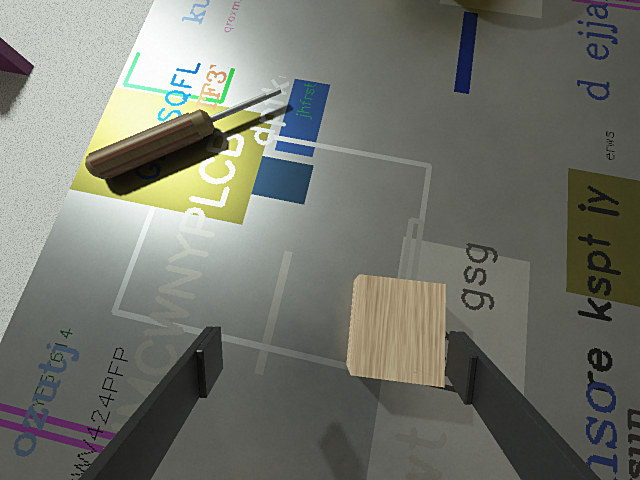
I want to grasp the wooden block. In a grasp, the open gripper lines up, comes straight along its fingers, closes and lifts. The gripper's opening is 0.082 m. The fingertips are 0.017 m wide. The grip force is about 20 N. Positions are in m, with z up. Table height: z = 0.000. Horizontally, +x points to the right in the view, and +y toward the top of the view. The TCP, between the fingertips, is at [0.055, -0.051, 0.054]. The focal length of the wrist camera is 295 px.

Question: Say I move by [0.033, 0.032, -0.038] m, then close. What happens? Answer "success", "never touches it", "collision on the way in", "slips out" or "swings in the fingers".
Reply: success
